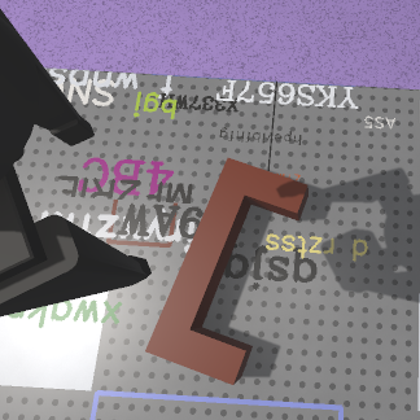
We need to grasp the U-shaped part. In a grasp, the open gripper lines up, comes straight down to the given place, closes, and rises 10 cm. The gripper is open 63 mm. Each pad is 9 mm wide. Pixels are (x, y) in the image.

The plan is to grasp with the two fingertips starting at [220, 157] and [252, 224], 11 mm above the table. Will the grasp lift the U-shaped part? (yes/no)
yes
